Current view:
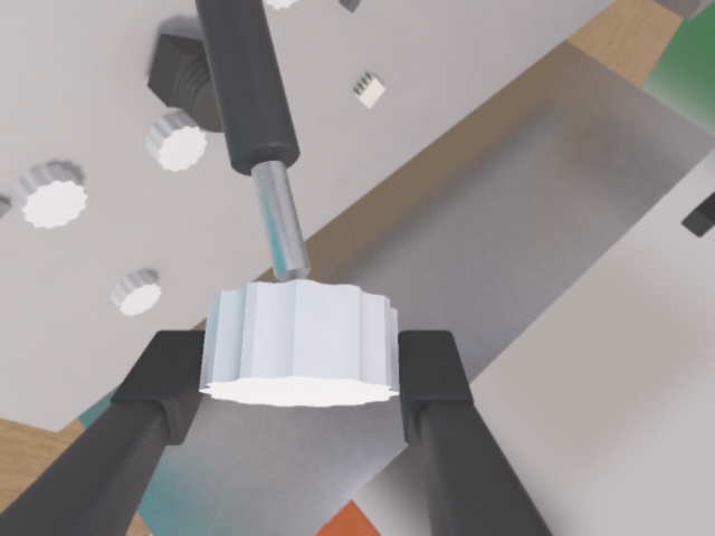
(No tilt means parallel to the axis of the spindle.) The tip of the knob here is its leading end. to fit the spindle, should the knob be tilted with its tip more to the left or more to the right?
left

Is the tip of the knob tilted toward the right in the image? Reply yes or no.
yes

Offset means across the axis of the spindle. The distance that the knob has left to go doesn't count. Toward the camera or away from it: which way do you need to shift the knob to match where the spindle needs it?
Away

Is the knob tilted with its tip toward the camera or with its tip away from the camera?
It's tilted 8.4° with its tip away from the camera.

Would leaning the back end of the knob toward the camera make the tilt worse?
Yes
